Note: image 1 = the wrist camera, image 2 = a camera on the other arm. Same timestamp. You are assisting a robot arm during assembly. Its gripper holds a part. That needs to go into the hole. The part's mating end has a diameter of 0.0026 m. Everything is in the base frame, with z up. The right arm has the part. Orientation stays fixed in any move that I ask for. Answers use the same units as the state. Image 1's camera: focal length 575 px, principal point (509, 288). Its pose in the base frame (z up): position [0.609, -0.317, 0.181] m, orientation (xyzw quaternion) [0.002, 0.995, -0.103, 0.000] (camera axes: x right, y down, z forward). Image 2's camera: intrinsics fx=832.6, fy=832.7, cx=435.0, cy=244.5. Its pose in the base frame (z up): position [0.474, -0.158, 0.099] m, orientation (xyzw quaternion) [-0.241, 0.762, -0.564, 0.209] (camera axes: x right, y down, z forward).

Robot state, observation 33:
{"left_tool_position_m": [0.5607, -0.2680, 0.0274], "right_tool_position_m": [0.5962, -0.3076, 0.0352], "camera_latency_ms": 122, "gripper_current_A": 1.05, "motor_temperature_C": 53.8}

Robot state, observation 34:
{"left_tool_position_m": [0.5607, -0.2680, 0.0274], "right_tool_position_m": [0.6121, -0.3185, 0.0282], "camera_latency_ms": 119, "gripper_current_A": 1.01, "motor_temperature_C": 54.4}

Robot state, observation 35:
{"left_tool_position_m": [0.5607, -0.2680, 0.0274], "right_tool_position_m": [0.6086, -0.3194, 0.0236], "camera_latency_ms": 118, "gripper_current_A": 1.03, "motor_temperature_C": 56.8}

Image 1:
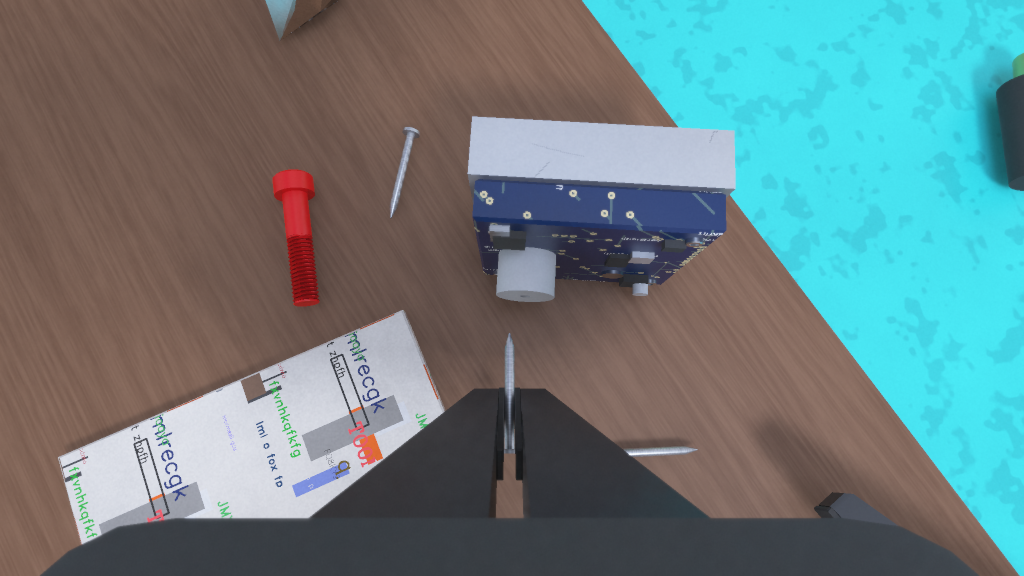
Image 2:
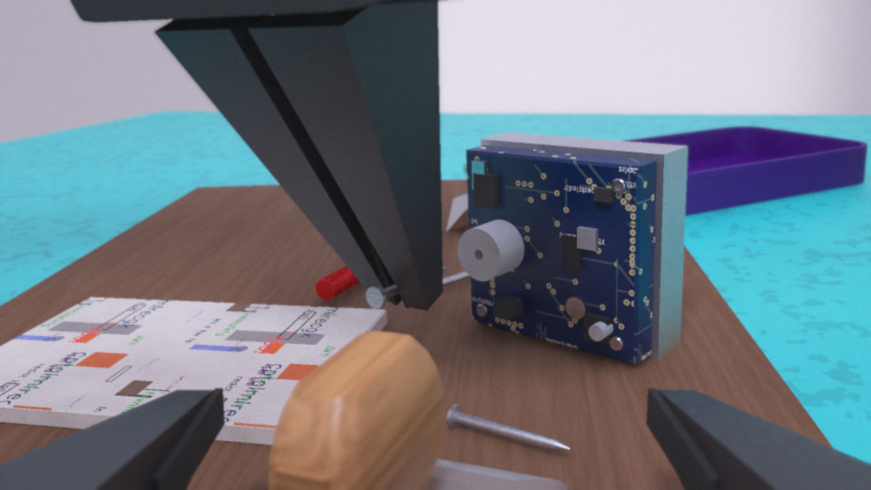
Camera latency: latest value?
118 ms

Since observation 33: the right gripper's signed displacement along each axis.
[0.0124, -0.0118, -0.0116]

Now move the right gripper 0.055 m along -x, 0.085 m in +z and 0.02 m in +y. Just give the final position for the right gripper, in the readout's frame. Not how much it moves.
[0.5536, -0.2994, 0.1086]
